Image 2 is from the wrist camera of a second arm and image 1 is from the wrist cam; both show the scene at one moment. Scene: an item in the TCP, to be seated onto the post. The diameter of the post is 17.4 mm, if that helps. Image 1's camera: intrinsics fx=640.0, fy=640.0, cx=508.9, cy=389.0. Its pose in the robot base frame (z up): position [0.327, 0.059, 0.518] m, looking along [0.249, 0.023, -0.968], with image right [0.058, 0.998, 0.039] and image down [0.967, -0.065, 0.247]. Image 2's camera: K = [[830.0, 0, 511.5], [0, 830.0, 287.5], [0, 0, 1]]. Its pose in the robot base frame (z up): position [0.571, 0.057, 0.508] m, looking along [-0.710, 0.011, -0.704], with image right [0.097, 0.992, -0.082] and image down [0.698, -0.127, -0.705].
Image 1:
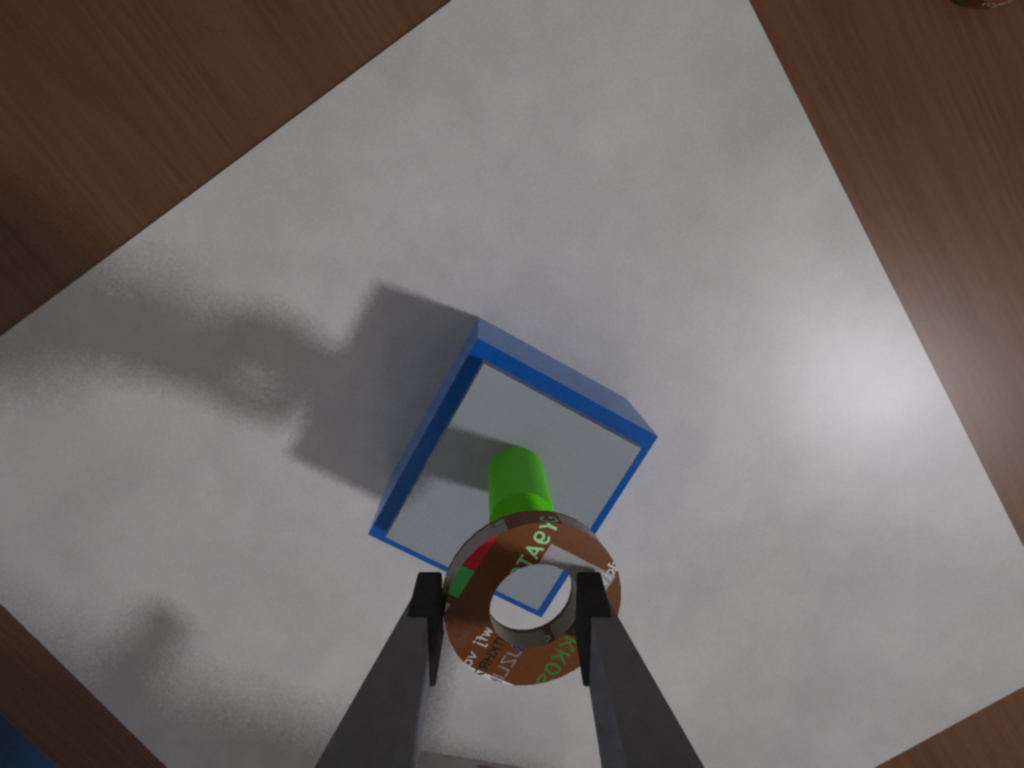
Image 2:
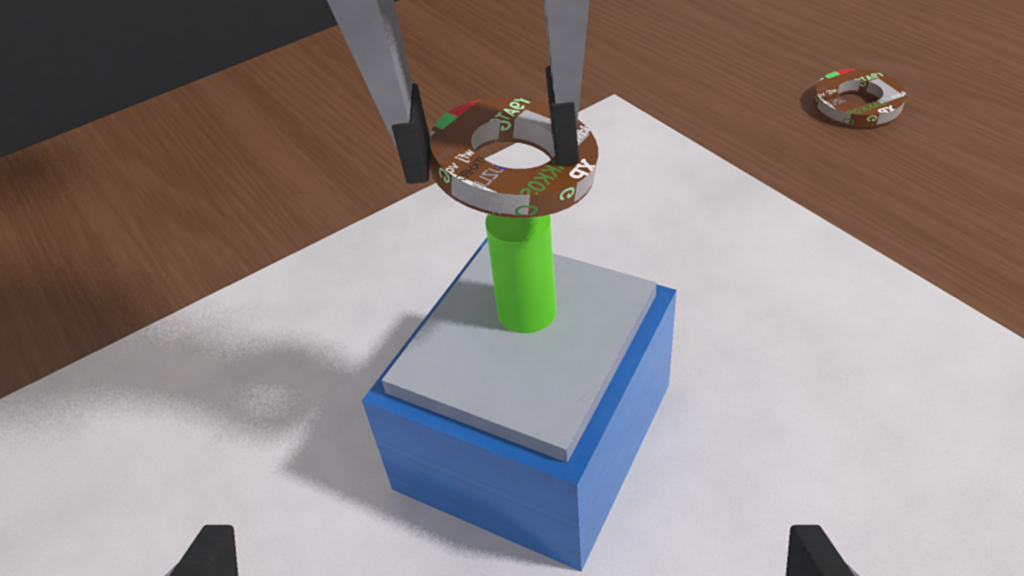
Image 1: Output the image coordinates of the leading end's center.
x=528, y=590
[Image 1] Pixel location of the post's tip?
x=522, y=523
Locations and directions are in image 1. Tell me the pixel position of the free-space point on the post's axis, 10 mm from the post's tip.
x=524, y=541
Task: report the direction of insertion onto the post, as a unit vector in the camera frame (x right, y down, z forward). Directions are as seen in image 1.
[-0.04, -0.25, 0.97]
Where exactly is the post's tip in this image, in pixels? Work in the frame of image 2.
x=517, y=220
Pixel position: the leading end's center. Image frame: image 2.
x=512, y=166
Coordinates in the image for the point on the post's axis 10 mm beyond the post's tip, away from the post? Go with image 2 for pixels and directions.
x=514, y=190
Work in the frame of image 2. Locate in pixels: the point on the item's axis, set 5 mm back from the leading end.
x=514, y=148
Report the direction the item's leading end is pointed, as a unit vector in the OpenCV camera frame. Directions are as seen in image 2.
[-0.08, 0.72, 0.69]
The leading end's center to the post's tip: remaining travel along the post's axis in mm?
22.0 mm
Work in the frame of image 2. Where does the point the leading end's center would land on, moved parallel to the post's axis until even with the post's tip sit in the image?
x=519, y=234
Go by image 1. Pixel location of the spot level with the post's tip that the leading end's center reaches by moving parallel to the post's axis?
x=522, y=544
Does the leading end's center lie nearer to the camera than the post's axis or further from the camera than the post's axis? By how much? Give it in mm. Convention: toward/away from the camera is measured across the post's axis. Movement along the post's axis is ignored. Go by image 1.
5.9 mm further
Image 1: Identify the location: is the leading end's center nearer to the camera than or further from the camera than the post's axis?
further
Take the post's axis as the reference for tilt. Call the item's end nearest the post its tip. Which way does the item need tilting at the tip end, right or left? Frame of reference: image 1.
Right
